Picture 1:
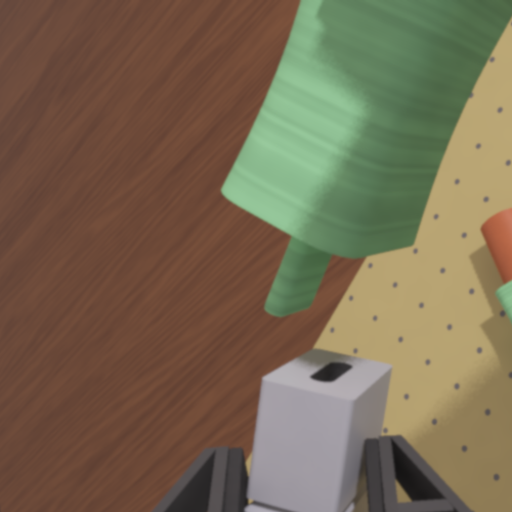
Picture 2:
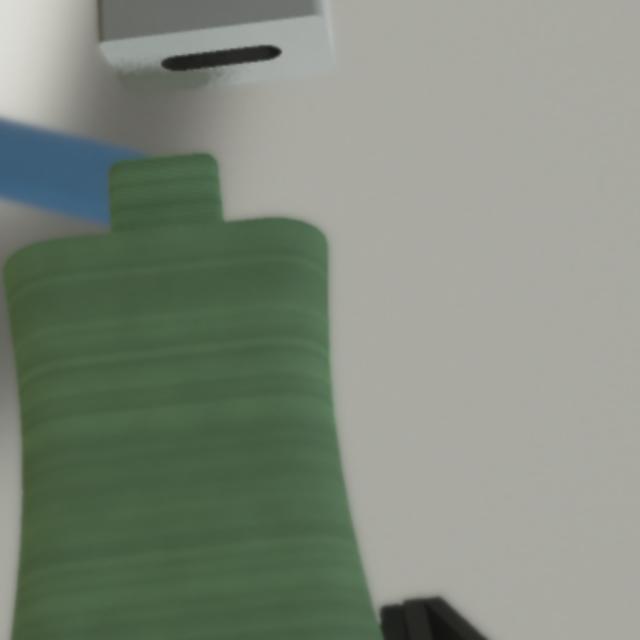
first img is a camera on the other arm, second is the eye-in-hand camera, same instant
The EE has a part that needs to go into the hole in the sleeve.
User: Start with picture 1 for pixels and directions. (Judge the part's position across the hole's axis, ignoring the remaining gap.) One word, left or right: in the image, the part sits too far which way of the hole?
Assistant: left

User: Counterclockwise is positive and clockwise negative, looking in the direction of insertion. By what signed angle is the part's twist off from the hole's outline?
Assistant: -8°

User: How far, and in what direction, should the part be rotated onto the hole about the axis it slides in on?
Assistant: 8 degrees counterclockwise

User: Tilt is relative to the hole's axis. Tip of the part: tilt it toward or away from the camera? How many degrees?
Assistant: Toward, 9°

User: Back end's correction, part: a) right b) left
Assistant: b

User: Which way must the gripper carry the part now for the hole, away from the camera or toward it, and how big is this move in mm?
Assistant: Toward the camera, 10.4 mm.

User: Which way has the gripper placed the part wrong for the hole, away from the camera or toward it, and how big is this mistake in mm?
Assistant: Away from the camera, 10.4 mm.
